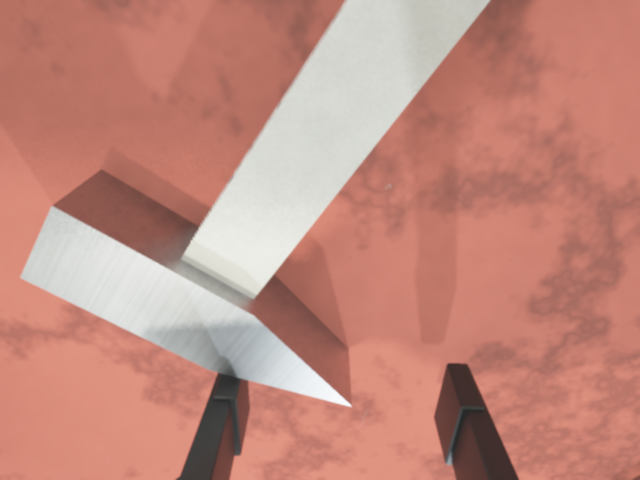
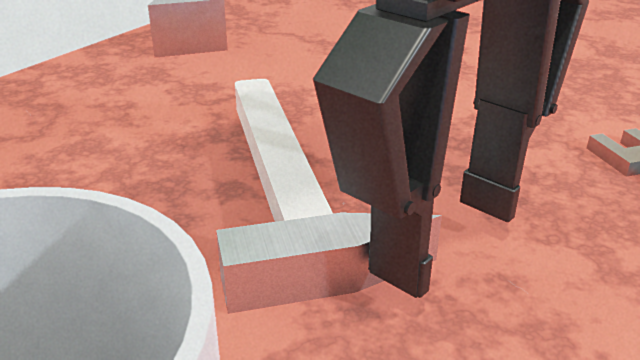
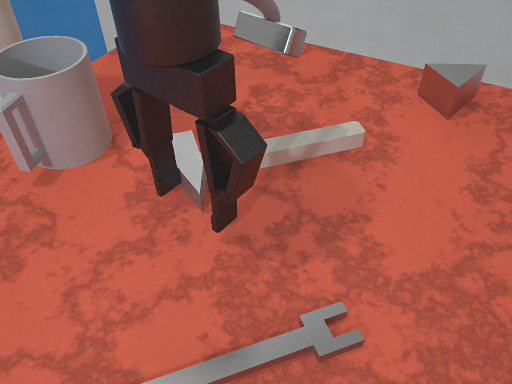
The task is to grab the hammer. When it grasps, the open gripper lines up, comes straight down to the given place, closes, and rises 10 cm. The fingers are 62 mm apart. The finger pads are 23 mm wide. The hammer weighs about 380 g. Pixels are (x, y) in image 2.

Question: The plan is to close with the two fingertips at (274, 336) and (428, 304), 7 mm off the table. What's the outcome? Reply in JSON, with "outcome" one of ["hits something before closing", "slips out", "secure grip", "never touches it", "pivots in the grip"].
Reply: {"outcome": "never touches it"}
